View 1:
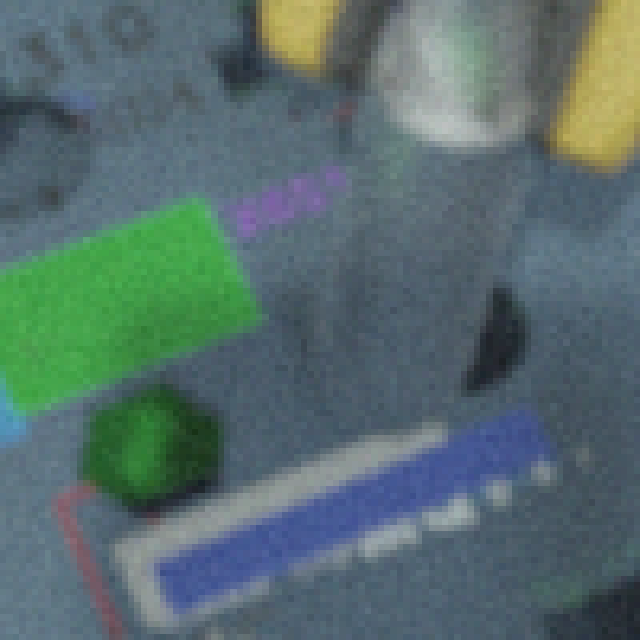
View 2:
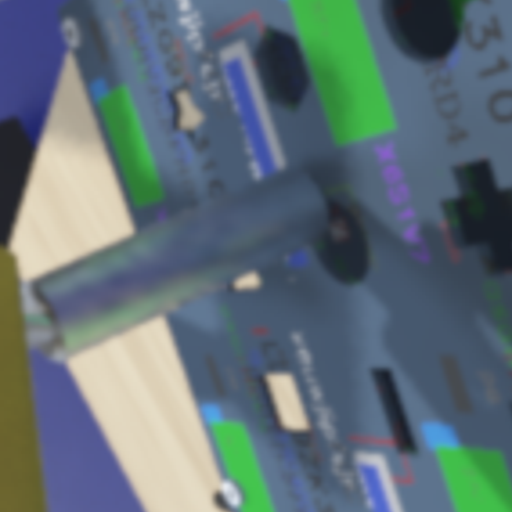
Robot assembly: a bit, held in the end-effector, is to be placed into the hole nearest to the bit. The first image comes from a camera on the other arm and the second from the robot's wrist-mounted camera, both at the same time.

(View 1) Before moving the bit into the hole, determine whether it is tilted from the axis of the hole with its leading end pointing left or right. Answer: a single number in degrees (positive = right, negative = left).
-3

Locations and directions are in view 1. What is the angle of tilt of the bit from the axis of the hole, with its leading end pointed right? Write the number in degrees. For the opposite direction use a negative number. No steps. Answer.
-3

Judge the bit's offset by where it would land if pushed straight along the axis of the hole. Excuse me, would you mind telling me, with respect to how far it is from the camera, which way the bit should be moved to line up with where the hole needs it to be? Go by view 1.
Farther from the camera

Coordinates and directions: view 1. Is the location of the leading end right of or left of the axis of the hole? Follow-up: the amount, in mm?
left, 4.0 mm

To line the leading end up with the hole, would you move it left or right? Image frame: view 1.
right
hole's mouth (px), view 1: (448, 326)
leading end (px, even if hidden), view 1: (385, 376)
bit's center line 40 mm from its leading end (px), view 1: (463, 62)
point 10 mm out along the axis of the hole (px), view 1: (460, 258)
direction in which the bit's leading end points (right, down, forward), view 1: [-0.07, 0.52, 0.85]
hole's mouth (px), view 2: (338, 243)
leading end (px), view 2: (307, 201)
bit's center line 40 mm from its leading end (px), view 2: (41, 322)
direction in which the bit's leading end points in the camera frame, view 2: [0.88, -0.40, 0.24]
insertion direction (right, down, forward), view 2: [0.89, -0.36, 0.27]
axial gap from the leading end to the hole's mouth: 1.0 mm
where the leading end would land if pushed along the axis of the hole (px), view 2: (313, 199)
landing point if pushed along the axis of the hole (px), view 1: (384, 382)

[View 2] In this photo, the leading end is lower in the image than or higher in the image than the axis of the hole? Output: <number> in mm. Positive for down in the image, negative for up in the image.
-6.5

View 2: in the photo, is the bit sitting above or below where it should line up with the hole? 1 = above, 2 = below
1
